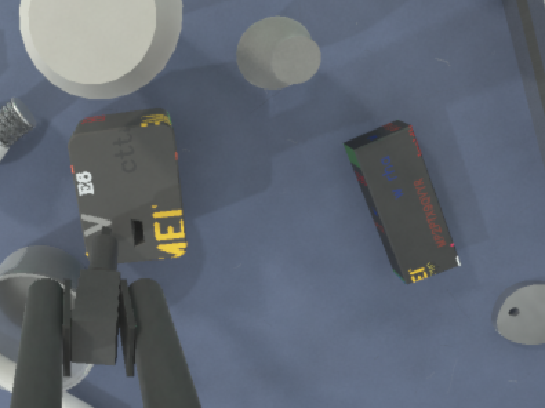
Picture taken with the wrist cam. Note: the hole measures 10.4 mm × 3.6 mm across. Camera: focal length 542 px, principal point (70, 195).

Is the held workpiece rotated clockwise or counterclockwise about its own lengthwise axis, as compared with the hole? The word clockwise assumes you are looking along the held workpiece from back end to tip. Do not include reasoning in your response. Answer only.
clockwise
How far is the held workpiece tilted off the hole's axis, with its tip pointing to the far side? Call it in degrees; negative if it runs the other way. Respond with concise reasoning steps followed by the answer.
Tip at (107, 238)
50 mm back along its center line: (97, 313)
If it were straight, that would be at (97, 312)
The difference has a component of 1.7 px to the far side
At about 3.28 px/mm, that's 1.7 / 3.28 = 0.5 mm
Its back end leans asin(0.5 / 50) = 1° that way, so its tip points to the near side
Answer: -1
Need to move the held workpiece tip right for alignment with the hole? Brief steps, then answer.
Tip at (107, 238), hole at (138, 232)
Gap along the axis ≈ 2.8 mm
Pushed straight in, it lands at (107, 234)
Its miss has a component of 30.7 px left
Scale that way ≈ 2.82 px/mm
Offset = 30.7 / 2.82 = 10.9 mm
Answer: yes
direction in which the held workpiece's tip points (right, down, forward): [0.12, -0.33, 0.94]
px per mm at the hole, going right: 2.8
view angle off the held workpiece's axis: 24°
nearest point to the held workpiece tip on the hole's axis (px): (138, 235)
